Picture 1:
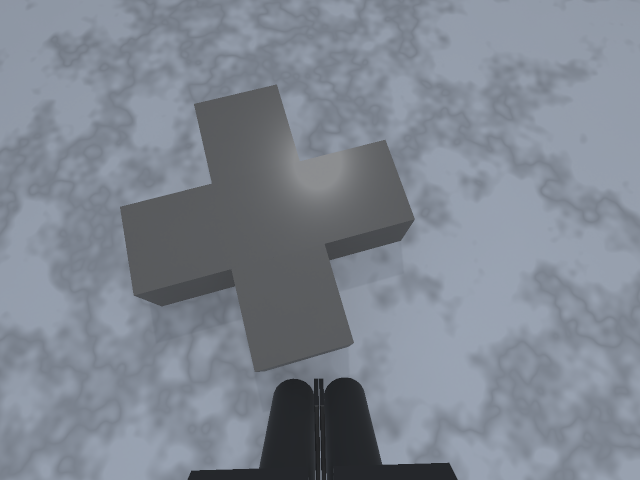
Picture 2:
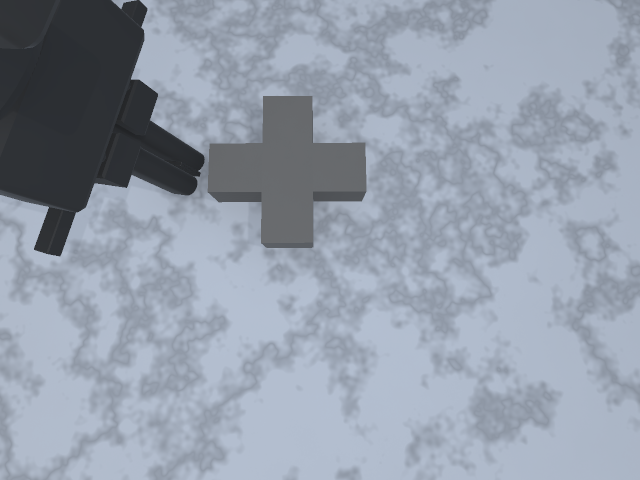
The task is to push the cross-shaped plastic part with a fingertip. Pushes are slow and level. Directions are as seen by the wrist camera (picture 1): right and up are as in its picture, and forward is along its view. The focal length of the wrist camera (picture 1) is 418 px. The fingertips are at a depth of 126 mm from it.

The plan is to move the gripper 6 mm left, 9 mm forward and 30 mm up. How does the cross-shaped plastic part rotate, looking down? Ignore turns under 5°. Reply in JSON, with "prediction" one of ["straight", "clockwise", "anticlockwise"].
{"prediction": "straight"}

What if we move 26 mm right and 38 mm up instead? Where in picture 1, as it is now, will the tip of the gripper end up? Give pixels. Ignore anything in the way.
(404, 287)

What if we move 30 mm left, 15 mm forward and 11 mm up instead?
(229, 364)

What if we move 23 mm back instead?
(319, 453)

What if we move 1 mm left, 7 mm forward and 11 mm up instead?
(316, 369)
